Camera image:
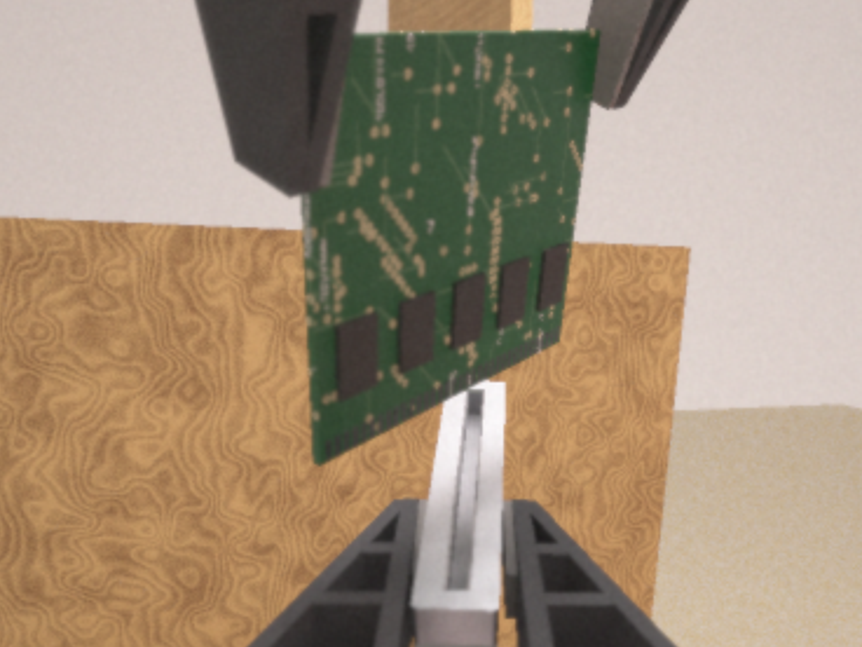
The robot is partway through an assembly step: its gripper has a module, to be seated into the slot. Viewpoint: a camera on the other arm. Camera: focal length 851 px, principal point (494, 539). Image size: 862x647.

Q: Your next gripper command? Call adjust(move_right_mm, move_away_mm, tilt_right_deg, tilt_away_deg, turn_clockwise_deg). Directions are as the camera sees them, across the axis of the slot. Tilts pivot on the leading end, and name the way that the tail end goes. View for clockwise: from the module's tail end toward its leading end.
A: adjust(2.3, -2.7, -3, 0, -33)
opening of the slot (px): (468, 470)
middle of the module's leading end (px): (455, 393)
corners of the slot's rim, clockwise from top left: (468, 390), (482, 390), (467, 589), (446, 588)
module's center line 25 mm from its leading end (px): (464, 256)
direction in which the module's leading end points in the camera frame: [-0.08, 0.82, 0.57]
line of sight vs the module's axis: 65°

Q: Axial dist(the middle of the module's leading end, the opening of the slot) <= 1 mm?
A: no
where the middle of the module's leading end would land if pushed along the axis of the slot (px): (455, 463)
